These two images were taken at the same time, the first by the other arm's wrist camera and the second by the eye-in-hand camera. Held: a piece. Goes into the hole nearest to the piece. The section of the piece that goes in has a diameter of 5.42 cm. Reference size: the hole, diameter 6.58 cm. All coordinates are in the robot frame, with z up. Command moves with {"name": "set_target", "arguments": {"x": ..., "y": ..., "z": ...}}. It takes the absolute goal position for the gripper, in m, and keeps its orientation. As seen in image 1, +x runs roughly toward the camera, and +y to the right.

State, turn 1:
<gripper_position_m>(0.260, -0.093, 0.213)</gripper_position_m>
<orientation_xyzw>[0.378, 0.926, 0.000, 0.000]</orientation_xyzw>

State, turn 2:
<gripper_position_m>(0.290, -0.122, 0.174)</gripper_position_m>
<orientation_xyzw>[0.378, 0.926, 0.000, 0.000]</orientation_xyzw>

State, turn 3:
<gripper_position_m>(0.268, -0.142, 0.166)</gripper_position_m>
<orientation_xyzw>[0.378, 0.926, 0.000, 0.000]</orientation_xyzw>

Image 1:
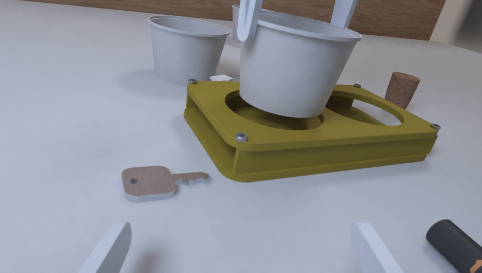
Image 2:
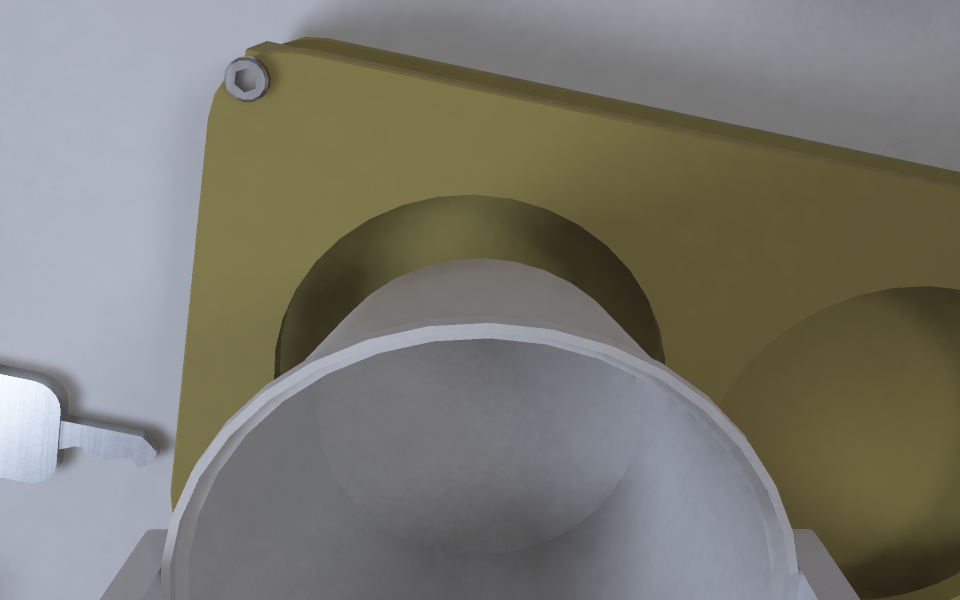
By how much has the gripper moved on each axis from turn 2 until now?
(-0.022, -0.020, -0.008)
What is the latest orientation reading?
[0.378, 0.926, 0.000, 0.000]
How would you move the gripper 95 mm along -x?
{"name": "set_target", "arguments": {"x": 0.173, "y": -0.142, "z": 0.166}}
